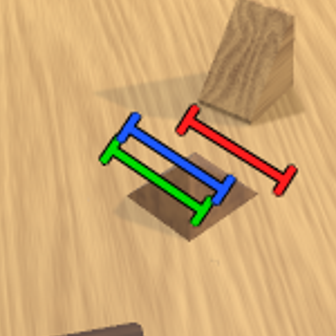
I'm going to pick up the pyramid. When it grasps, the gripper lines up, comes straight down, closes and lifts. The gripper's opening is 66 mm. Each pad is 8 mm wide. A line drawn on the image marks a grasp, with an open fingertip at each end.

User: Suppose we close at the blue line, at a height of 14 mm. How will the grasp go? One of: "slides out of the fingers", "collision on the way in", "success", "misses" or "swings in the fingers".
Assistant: slides out of the fingers
